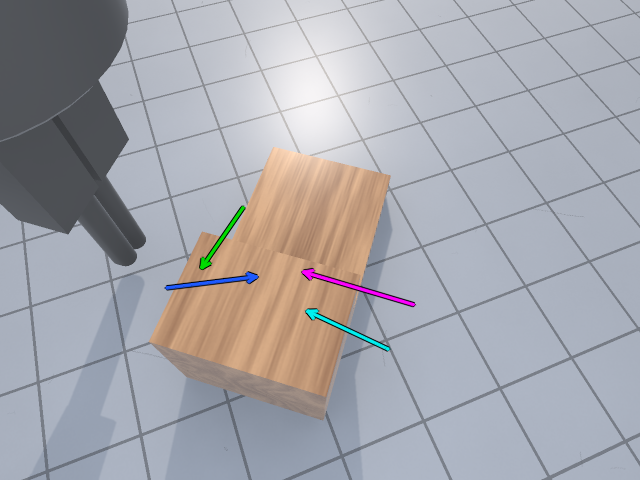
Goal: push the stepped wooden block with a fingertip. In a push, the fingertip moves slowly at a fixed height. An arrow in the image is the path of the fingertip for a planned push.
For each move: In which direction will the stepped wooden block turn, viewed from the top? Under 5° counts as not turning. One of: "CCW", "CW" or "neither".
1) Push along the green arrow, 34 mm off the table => CCW
